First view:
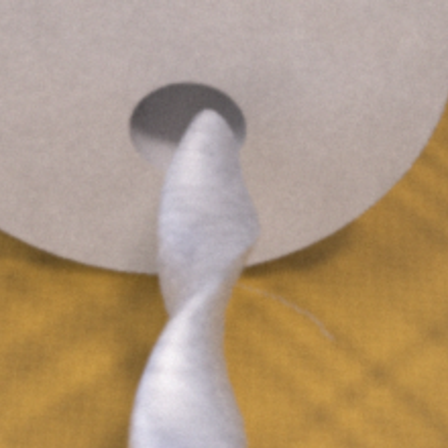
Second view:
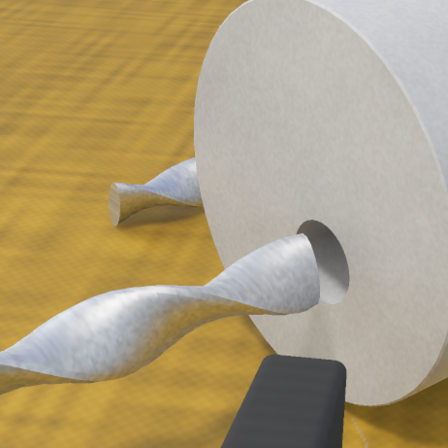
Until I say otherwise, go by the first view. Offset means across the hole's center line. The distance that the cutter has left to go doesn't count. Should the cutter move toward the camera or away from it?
away
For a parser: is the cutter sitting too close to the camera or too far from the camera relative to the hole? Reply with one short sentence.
It is too close to the camera.
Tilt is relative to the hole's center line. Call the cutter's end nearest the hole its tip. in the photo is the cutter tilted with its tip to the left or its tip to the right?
right
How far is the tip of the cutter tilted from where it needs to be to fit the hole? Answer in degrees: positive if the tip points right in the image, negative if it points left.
+3°
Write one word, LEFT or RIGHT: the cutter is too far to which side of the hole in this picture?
RIGHT
